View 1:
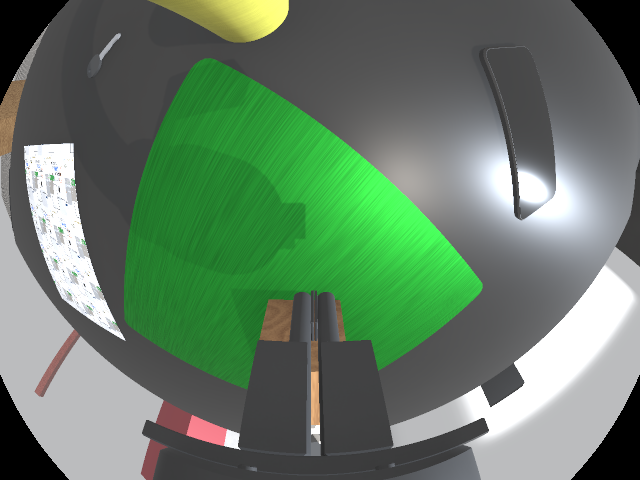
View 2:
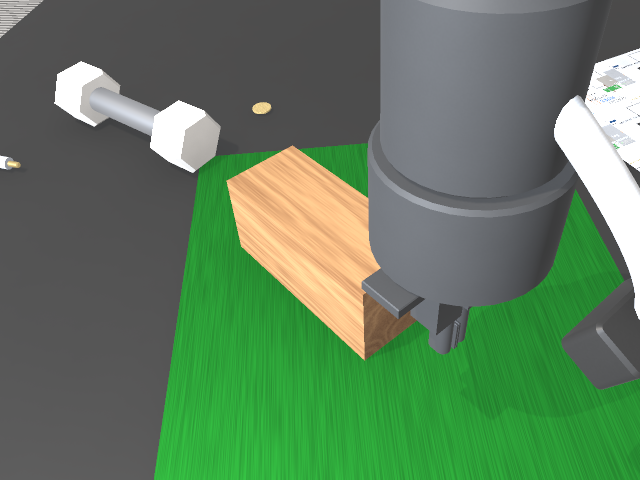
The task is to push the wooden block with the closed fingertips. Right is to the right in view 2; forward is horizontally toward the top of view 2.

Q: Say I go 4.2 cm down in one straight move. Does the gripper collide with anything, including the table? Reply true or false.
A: false
